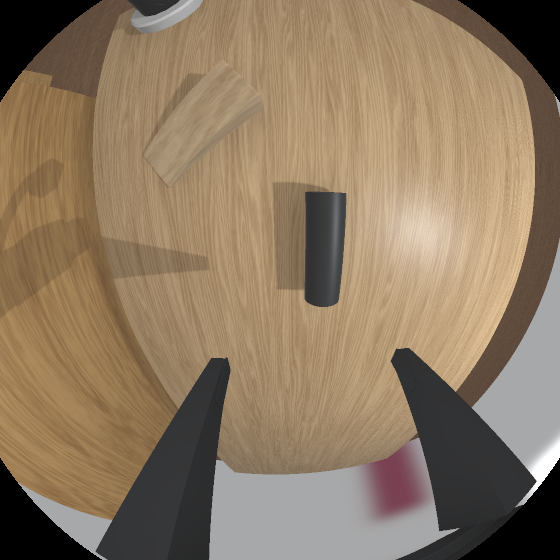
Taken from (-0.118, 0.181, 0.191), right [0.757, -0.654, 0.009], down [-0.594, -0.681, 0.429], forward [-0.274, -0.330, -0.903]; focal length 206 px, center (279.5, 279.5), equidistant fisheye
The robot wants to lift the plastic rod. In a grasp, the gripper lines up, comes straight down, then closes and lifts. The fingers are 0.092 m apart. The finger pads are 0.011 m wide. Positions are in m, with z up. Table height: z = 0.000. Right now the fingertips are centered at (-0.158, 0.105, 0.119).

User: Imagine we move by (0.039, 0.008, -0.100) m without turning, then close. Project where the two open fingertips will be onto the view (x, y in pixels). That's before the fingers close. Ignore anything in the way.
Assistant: (275, 248) and (374, 249)

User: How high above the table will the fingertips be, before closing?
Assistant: 0.019 m

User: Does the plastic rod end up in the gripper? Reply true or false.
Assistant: true

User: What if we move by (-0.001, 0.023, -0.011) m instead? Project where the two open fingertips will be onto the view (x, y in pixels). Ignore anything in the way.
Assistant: (201, 325) and (370, 322)

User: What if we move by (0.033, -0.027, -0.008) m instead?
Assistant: (308, 351) and (437, 336)

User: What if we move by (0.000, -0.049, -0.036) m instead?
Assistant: (286, 360) and (393, 351)

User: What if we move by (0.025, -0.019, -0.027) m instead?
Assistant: (287, 329) and (413, 320)

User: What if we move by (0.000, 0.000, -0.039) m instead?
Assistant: (239, 320) and (370, 316)

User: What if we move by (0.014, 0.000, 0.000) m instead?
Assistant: (247, 352) and (413, 340)

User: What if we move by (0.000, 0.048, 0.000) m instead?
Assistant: (157, 305) and (357, 304)

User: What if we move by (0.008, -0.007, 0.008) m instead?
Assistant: (247, 376) and (413, 361)
